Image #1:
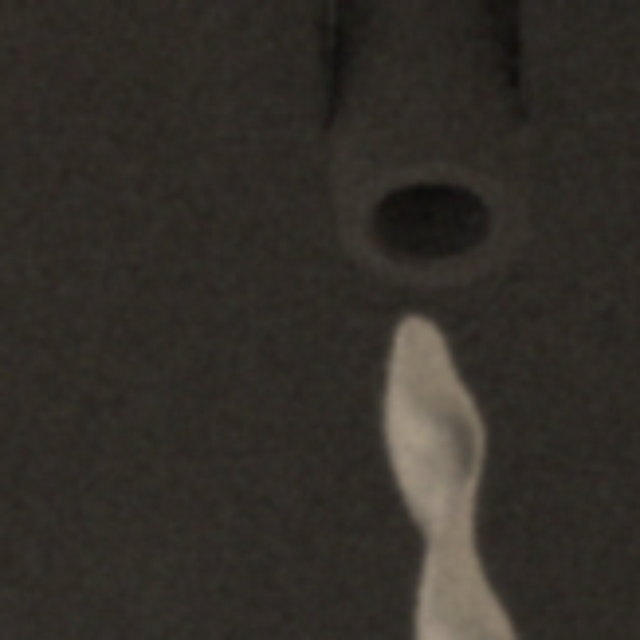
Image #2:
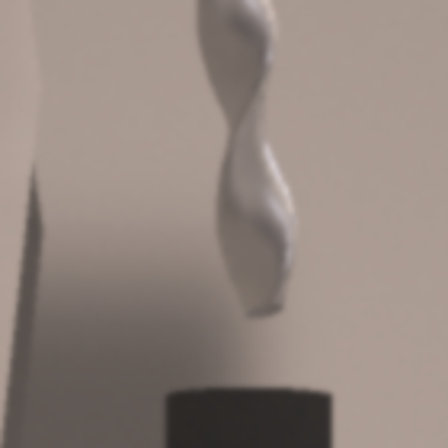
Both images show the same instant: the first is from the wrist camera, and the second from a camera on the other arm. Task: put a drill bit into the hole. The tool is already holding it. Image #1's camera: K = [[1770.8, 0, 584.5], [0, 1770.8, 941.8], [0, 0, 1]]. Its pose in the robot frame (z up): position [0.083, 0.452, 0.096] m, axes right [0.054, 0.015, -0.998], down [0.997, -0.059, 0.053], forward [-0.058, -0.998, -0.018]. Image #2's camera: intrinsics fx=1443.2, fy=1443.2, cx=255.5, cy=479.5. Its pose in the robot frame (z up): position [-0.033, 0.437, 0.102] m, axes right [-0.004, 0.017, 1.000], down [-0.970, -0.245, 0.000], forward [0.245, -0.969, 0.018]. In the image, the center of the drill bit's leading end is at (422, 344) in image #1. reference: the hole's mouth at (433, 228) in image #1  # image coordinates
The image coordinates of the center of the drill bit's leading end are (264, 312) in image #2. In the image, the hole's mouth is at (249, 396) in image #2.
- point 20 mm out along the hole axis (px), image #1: (441, 429)
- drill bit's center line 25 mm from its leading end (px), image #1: (459, 598)
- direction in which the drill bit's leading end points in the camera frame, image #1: [-0.15, -0.96, 0.25]
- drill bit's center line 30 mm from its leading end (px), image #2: (236, 28)
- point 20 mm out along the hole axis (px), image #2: (249, 199)
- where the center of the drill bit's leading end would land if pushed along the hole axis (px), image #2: (264, 400)
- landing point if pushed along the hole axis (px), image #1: (419, 255)
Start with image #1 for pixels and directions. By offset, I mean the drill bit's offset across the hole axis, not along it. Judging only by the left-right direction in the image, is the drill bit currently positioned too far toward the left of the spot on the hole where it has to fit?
Yes
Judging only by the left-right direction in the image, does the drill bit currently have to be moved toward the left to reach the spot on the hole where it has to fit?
No
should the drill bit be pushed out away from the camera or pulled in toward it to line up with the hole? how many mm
pulled in toward the camera, 3.8 mm
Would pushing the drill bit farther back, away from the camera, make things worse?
Yes
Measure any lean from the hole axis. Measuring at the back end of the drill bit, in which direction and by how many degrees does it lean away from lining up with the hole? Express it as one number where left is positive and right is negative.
-5.6°
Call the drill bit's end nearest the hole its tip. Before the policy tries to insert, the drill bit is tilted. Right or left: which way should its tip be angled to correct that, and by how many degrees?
Right, 5.6 degrees
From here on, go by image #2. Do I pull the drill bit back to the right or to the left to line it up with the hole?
left
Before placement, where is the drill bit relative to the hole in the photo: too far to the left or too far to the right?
It's too far to the right.
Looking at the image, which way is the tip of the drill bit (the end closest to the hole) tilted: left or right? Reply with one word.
right
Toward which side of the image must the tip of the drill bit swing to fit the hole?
Left
